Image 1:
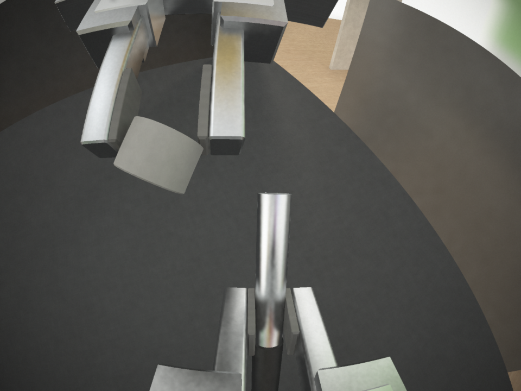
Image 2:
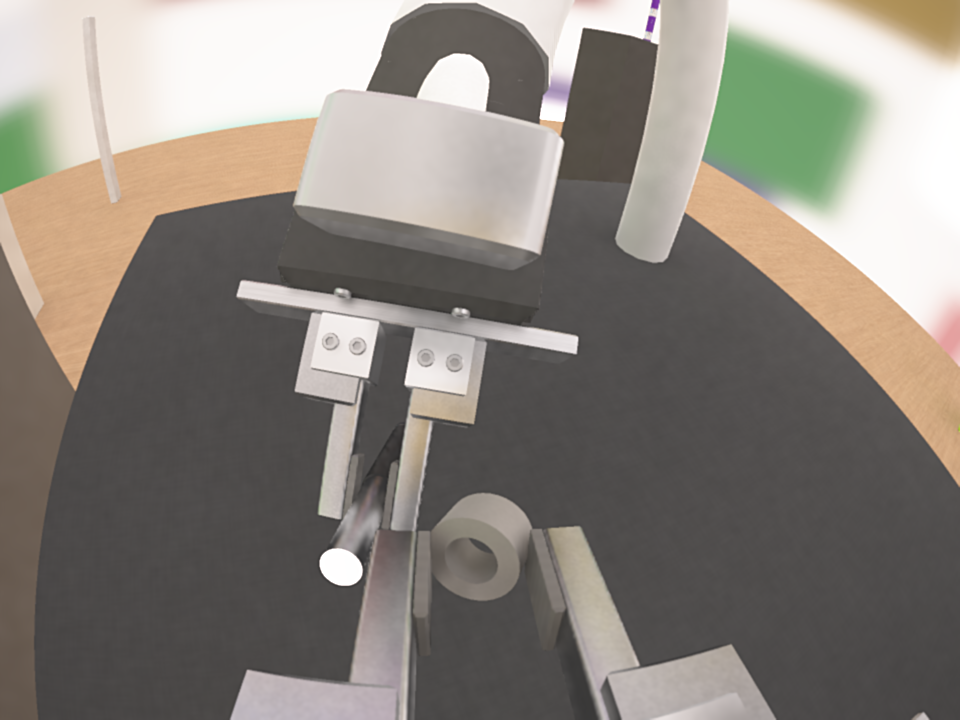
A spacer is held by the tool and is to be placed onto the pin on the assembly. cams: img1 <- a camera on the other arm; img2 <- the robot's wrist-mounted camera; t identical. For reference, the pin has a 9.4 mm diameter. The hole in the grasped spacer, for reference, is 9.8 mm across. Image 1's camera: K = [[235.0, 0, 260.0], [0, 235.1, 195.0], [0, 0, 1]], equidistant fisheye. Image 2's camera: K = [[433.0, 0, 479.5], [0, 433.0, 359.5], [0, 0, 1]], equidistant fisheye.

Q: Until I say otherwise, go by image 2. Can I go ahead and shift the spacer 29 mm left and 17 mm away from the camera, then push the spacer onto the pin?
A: Not yet. Swing the spacer's rear end 21° right and 7° towards the camera, pivoting on its leading end. Then make that move, and slide it straight on.
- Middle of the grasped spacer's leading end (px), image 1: x=148, y=179
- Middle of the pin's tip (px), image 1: x=274, y=193
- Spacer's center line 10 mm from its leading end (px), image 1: x=166, y=138
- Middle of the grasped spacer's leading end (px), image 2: x=489, y=532
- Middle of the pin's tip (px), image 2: x=340, y=567
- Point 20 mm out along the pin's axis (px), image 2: x=316, y=622
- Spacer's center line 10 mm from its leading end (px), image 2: x=472, y=558
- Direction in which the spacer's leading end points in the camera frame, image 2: [0.32, -0.11, 0.94]
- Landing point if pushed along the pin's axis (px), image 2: x=488, y=525
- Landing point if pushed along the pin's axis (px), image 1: x=148, y=194
